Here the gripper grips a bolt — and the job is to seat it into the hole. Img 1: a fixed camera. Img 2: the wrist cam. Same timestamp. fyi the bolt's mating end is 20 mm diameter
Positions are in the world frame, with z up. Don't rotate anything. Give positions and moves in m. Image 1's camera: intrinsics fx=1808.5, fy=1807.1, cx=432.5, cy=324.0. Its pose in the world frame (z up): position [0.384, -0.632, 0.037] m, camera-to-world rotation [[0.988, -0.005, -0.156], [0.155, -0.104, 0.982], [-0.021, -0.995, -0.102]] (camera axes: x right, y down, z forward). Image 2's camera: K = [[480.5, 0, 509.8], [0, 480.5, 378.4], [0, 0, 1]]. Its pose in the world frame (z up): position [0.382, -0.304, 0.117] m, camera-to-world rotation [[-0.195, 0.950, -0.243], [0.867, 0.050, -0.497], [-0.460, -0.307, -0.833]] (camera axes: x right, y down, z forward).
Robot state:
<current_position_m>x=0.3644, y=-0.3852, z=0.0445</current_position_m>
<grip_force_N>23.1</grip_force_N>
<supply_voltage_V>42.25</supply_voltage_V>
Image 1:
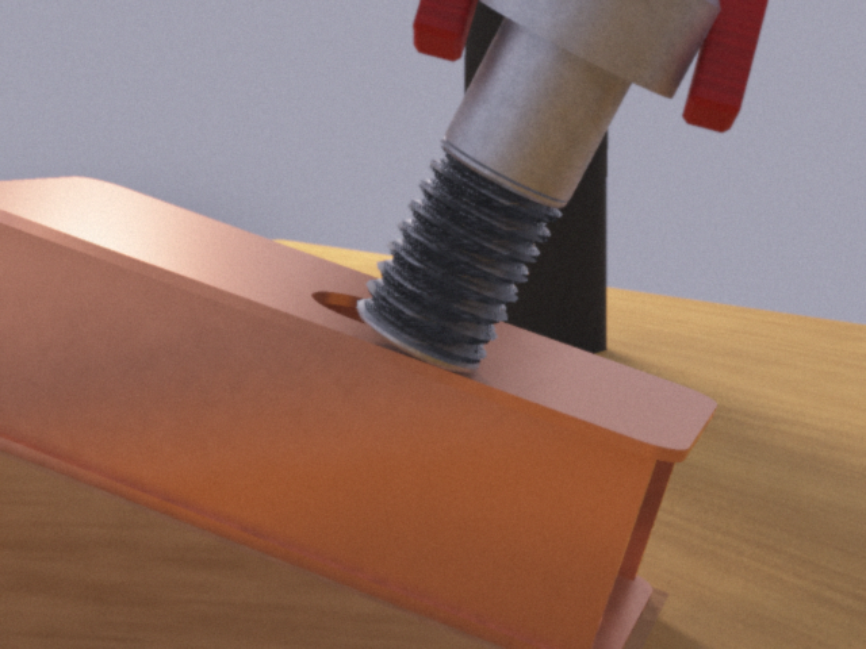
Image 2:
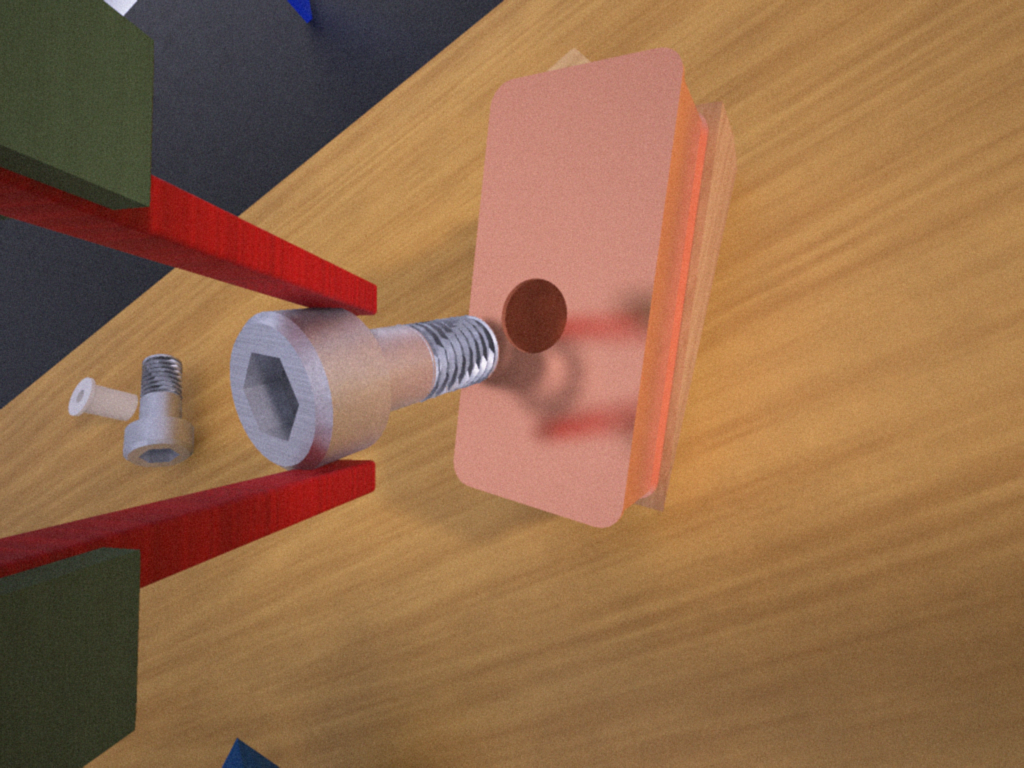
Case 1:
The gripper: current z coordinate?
0.0445
